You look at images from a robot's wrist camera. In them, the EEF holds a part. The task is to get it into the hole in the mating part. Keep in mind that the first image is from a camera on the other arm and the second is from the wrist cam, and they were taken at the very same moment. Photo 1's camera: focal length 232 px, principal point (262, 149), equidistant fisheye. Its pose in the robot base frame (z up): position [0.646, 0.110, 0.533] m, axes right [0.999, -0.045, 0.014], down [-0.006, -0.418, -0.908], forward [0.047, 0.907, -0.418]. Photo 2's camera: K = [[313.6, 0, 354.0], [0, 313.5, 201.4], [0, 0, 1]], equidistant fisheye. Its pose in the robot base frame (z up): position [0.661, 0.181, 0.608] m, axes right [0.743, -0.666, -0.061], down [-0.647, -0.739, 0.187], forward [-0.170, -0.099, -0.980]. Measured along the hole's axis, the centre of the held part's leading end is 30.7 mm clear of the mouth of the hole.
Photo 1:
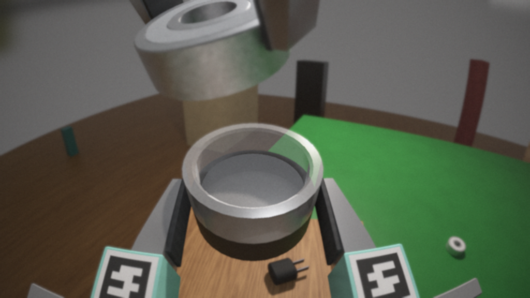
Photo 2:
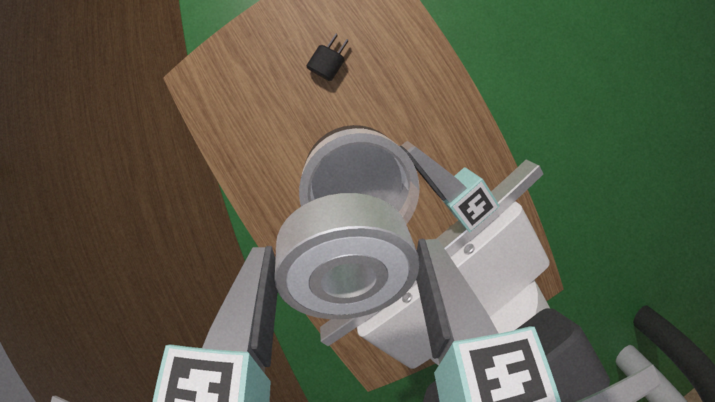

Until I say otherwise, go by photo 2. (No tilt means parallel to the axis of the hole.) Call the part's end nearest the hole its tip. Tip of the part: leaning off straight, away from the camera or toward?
Toward

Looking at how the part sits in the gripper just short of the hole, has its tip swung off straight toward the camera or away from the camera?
Its tip has swung 18° toward the camera.

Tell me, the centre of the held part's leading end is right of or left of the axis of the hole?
Left

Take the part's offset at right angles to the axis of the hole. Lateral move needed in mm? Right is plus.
8.2 mm

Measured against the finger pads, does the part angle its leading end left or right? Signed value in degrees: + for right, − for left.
-5

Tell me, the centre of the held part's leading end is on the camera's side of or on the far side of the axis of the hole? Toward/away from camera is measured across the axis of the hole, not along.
Far side

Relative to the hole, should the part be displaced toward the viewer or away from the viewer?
Toward the viewer
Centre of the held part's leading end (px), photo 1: (218, 54)
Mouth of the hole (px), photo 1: (252, 160)
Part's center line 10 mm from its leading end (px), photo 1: (208, 16)
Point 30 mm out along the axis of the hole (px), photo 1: (252, 58)
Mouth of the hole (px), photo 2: (360, 193)
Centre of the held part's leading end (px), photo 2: (343, 247)
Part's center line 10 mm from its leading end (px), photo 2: (348, 277)
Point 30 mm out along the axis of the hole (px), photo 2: (372, 232)
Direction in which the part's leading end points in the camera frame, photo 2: [-0.14, -0.61, 0.78]
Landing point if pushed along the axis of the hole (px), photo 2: (338, 204)
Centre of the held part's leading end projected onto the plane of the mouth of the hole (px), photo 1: (226, 154)

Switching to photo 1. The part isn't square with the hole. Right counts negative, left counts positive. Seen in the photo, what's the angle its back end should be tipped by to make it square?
-10°
